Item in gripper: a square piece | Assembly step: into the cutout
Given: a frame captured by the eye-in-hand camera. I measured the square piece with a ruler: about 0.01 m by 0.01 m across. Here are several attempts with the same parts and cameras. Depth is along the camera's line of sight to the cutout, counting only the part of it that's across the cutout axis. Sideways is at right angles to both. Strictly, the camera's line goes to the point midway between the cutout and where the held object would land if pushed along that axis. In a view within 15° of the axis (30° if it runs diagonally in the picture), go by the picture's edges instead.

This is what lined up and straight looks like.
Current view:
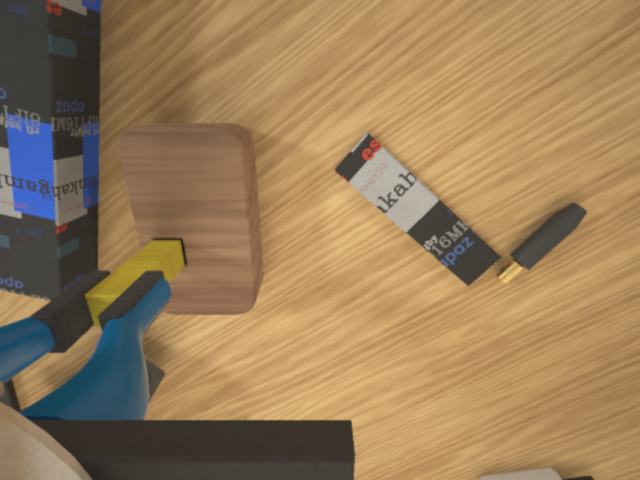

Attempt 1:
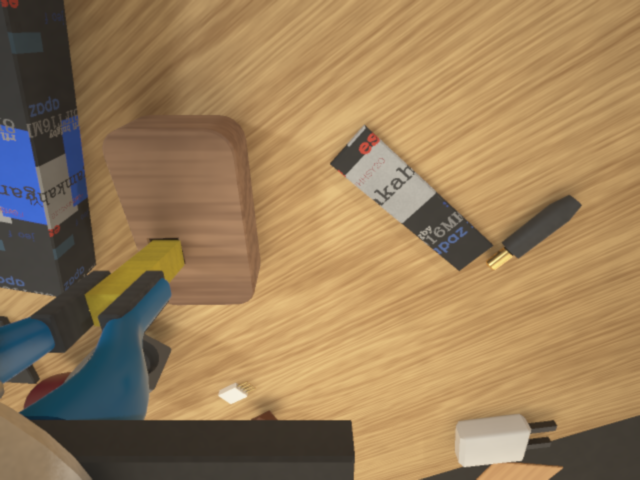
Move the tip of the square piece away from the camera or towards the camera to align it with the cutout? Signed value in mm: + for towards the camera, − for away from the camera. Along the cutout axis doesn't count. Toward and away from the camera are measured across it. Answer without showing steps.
-1.0
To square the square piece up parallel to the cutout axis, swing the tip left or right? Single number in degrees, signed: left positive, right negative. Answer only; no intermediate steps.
7
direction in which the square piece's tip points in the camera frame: [0.00, -0.38, 0.93]
